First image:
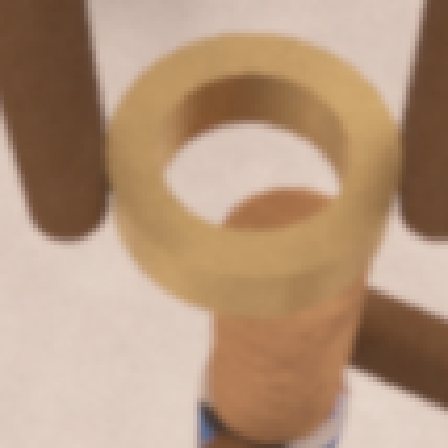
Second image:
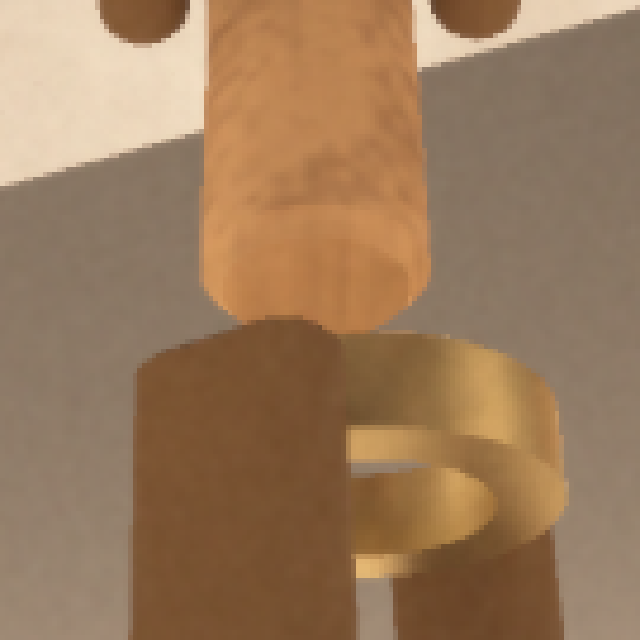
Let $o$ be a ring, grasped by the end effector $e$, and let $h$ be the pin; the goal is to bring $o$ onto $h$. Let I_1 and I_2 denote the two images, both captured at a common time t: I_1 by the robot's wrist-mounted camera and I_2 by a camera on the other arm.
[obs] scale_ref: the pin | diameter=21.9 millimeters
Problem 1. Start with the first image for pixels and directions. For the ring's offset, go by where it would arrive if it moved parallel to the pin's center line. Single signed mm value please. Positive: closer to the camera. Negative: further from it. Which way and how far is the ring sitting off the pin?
2
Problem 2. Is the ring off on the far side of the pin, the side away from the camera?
No
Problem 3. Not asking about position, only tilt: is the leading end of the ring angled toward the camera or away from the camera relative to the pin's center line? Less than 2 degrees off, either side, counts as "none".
none
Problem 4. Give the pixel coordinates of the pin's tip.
[294, 244]
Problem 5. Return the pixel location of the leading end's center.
[251, 198]
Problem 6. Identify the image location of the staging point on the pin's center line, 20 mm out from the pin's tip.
[309, 142]
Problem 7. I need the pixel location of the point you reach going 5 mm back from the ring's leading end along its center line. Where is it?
[253, 171]
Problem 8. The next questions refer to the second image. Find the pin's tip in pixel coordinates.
[316, 292]
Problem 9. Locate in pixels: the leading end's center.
[368, 424]
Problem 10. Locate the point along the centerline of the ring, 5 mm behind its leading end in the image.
[369, 473]
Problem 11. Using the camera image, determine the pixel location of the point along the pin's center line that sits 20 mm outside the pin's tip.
[320, 487]
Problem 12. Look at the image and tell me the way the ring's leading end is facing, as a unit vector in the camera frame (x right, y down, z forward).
[-0.01, -0.90, 0.43]
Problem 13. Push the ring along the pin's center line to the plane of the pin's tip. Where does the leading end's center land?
[364, 317]
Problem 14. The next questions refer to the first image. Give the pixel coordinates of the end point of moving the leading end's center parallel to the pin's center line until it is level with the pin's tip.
[246, 253]
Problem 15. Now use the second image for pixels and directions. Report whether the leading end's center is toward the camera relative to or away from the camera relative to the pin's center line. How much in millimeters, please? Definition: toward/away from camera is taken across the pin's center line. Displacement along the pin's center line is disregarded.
5 mm away
